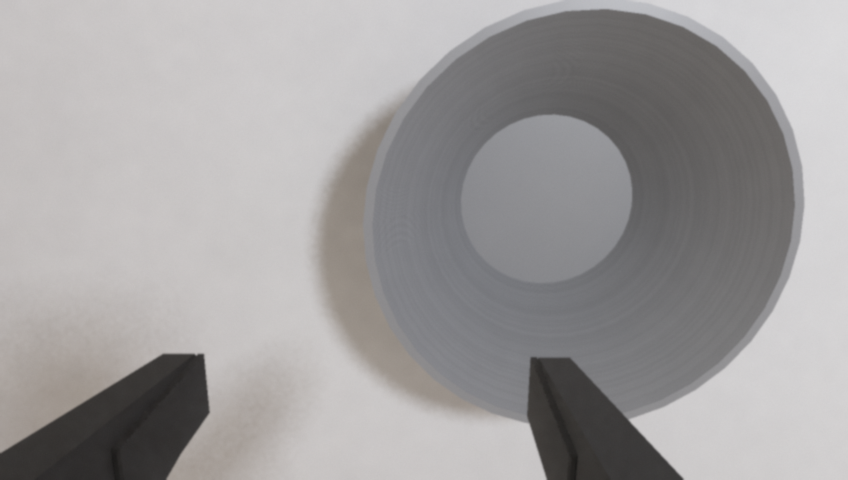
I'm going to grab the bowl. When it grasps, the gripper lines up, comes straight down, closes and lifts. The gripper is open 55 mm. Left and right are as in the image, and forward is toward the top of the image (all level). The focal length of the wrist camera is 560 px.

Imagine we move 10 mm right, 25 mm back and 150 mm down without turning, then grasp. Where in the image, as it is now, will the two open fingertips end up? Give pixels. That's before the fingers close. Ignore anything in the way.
(366, 267) and (490, 268)

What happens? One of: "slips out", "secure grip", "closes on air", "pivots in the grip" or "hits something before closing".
pivots in the grip

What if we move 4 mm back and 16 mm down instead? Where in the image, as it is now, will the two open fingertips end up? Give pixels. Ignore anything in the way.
(239, 364) and (513, 367)

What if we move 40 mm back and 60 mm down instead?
(298, 406) and (486, 408)

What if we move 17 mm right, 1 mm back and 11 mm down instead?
(317, 360) and (605, 363)

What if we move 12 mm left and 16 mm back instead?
(149, 462) and (457, 465)

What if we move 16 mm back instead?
(215, 462) and (524, 465)

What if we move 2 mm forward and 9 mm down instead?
(225, 350) and (520, 353)

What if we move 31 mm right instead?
(388, 383) and (710, 387)
